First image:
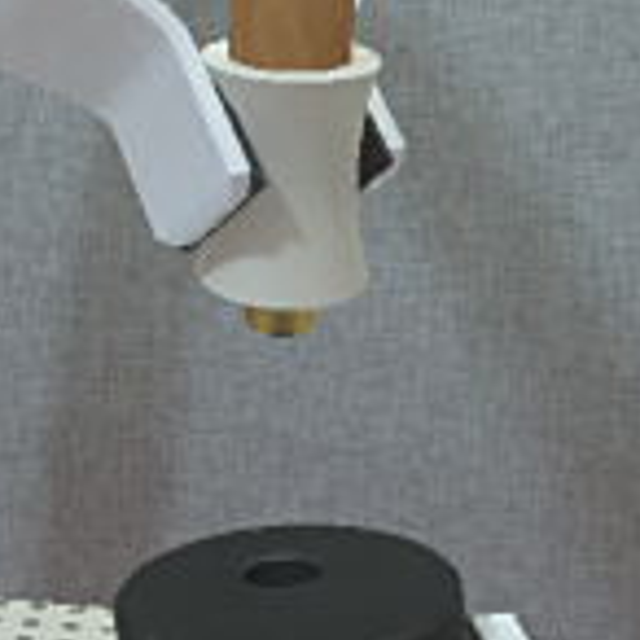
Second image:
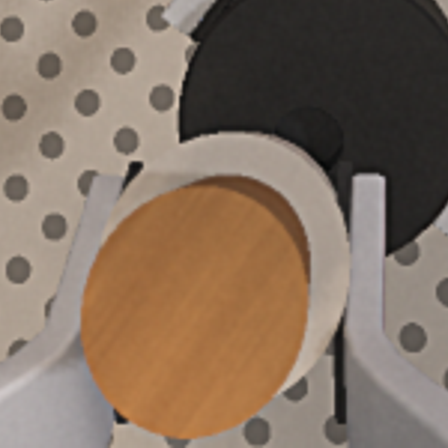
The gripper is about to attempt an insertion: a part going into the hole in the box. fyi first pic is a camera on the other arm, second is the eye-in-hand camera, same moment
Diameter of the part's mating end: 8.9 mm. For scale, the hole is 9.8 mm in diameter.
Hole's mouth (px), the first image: [281, 570]
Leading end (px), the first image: [279, 321]
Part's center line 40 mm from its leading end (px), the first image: [291, 12]
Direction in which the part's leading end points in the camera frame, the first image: [0.00, 0.96, 0.28]
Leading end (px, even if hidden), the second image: [248, 232]
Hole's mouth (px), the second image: [307, 144]
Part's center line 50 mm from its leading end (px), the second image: [206, 291]
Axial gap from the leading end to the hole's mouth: 30.3 mm
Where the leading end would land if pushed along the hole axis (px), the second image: [277, 146]
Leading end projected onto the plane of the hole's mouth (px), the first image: [304, 559]

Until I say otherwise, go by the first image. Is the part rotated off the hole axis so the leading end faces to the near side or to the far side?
Far side

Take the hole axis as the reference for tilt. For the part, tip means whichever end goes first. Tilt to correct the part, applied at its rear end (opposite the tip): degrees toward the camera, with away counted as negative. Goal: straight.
-16°

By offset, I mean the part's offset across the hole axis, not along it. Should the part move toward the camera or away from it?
toward

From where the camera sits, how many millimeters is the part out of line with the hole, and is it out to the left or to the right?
3.0 mm, to the right

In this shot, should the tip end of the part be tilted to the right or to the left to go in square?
It should be tilted to the right.

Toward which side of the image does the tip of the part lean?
Left
